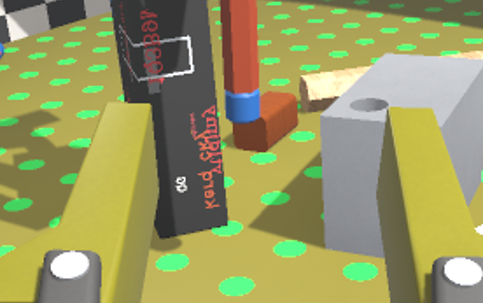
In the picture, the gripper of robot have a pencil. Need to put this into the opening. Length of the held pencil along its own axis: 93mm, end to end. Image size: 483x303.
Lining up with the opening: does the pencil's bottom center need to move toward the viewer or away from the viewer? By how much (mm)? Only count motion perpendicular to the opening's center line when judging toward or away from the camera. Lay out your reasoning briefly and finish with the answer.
Bottom at [243, 118], opening at [368, 104]
Gap along the axis ≈ 4.4 mm
Pushed straight in, it lands at [244, 133]
Its miss has a component of 21.7 px toward the viewer
Scale that way ≈ 1.18 px/mm
Offset = 21.7 / 1.18 = 18.4 mm
So: 18.4 mm away

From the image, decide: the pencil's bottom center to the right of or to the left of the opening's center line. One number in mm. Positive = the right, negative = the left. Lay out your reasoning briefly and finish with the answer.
Bottom at [243, 118], opening at [368, 104]
Gap along the axis ≈ 4.4 mm
Pushed straight in, it lands at [244, 133]
Its miss has a component of 125.8 px to the left
Scale that way ≈ 3.33 px/mm
Offset = 125.8 / 3.33 = 37.8 mm
So: -37.8
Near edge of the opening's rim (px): [370, 111]
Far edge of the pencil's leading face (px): [243, 114]
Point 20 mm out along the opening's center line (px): [368, 41]
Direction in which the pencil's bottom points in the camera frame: [0.03, 0.90, 0.44]
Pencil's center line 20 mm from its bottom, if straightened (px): [237, 51]
